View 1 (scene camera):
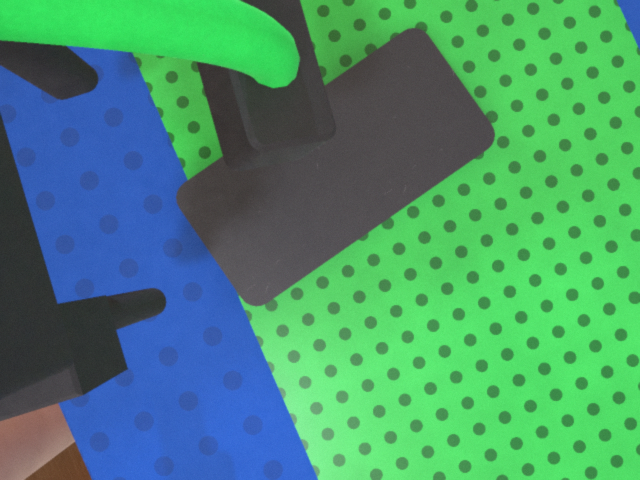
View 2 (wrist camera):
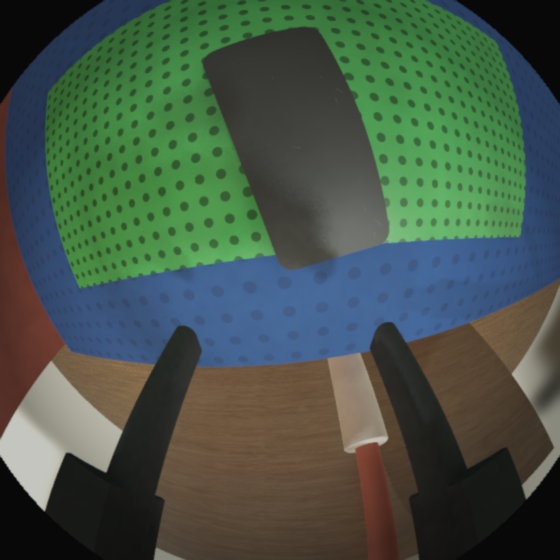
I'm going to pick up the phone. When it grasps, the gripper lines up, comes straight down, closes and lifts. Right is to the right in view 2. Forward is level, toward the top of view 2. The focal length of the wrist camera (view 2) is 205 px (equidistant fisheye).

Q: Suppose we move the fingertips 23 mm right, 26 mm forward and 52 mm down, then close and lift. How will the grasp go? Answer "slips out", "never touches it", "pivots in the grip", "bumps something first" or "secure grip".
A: slips out

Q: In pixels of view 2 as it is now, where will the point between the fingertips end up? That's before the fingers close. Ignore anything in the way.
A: [322, 253]
